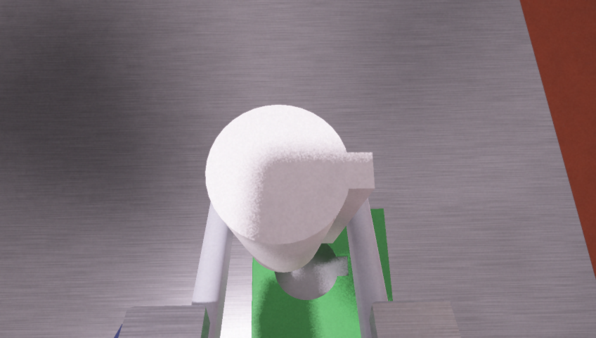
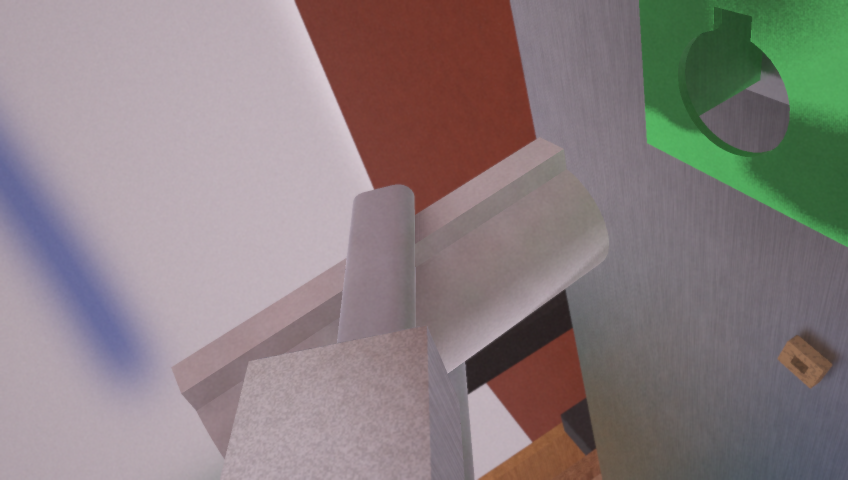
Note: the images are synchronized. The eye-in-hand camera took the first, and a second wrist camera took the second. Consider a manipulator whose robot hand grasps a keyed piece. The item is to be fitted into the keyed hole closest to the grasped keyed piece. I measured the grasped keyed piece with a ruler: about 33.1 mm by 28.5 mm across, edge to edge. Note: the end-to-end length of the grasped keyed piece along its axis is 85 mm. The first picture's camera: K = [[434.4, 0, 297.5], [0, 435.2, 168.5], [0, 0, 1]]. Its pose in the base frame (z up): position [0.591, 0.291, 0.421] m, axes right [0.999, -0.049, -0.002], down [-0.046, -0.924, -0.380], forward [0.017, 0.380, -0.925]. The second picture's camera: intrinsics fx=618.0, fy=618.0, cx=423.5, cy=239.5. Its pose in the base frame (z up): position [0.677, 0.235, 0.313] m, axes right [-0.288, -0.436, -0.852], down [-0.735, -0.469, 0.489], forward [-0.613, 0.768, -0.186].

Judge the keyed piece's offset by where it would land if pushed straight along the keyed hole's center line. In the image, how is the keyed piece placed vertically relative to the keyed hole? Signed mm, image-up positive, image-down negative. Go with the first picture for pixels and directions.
+4.7 mm

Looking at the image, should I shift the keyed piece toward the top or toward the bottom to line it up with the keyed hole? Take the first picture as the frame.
Shift it toward the bottom of the image.

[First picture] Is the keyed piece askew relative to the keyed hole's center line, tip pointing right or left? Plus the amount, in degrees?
left, 1 degree

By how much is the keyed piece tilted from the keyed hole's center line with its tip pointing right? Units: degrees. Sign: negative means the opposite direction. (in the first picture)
-1

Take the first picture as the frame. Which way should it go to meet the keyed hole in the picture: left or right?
Right

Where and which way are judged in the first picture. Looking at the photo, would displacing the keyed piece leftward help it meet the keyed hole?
No

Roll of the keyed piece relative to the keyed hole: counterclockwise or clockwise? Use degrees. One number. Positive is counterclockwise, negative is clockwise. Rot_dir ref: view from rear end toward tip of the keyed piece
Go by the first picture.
0

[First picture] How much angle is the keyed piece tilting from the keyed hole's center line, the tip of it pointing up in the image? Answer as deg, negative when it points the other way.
6
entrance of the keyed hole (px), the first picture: (306, 266)
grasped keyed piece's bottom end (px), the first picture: (283, 234)
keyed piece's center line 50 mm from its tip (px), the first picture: (281, 207)
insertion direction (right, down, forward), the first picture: [0.00, 0.38, 0.92]
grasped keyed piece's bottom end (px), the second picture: (562, 211)
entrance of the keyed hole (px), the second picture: (729, 96)
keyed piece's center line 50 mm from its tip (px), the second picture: (378, 335)
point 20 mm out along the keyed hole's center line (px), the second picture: (659, 136)
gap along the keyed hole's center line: 44.0 mm
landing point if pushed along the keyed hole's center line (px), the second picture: (710, 123)
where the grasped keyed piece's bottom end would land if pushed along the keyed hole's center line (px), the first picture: (286, 256)

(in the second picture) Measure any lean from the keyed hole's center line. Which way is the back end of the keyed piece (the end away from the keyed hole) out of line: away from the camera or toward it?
Toward it

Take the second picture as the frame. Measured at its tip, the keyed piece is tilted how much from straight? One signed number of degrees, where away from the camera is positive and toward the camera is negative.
+5°
